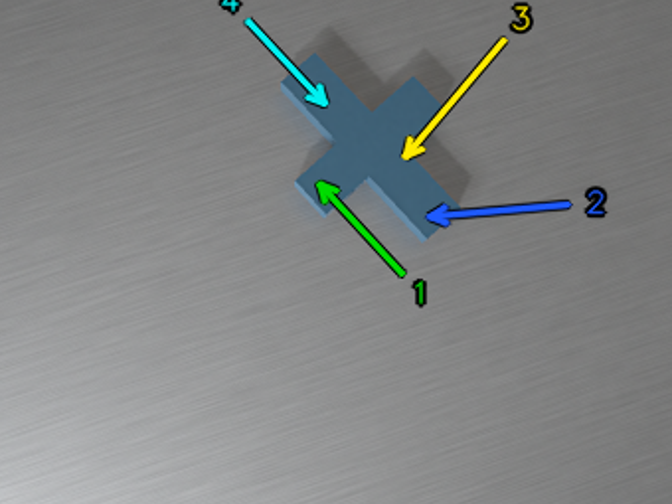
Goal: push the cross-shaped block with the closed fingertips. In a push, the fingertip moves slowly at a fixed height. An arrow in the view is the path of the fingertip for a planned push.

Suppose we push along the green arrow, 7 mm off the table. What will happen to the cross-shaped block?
It slides, and turns clockwise by about 30° (seen from above).
